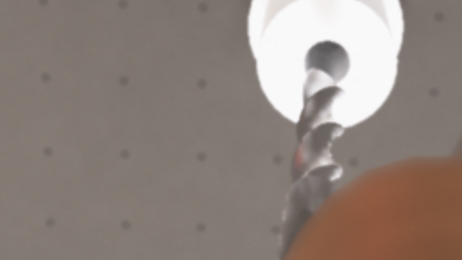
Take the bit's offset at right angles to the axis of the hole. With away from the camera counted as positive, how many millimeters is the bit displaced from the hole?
1 mm
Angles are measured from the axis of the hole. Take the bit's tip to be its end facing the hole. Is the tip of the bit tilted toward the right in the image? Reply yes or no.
yes
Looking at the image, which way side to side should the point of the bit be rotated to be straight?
Left
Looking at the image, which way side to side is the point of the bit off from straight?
Right
